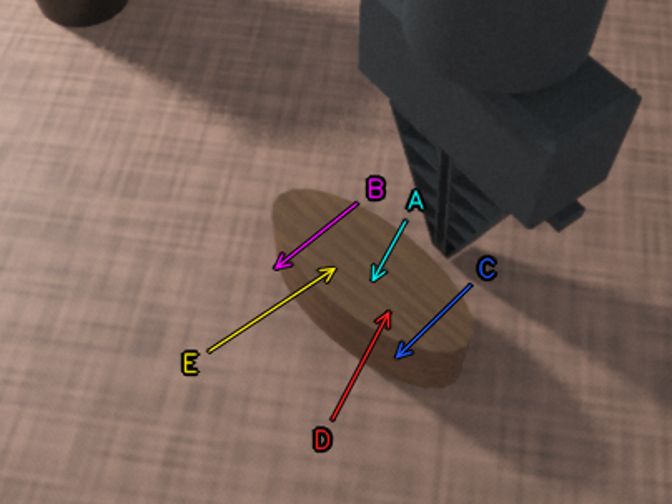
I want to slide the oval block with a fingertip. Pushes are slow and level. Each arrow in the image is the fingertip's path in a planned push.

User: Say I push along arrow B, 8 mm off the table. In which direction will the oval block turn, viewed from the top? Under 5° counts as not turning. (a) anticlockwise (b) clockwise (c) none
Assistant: a

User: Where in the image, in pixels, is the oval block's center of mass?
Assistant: (367, 287)

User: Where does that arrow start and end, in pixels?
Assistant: From (356, 203) to (276, 267)
